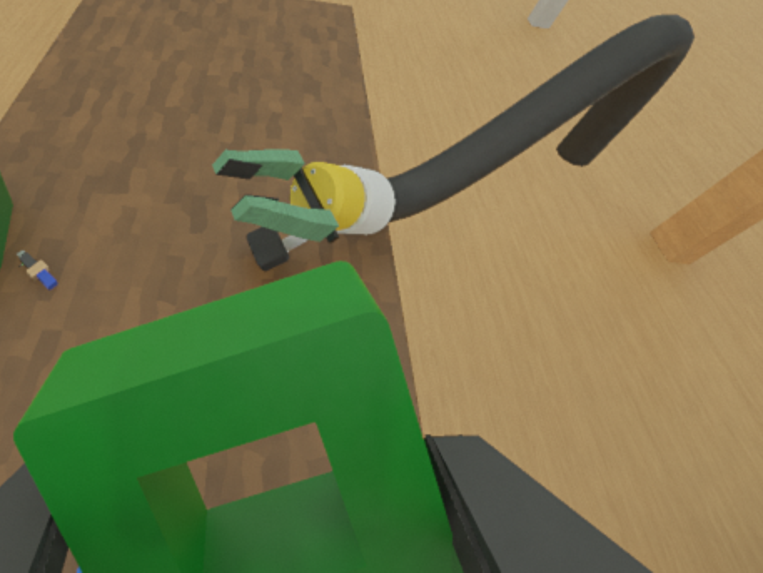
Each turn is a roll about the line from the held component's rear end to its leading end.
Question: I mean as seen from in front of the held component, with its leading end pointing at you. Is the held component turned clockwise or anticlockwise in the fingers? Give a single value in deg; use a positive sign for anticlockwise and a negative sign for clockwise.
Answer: -16

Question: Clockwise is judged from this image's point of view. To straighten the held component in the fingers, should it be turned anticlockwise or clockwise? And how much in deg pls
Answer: 16 degrees clockwise

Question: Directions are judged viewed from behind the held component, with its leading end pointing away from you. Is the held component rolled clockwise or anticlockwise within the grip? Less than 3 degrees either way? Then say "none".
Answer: Anticlockwise

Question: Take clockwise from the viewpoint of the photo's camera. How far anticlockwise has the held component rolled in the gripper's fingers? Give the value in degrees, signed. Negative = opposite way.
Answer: 16

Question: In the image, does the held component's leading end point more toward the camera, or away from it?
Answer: Away
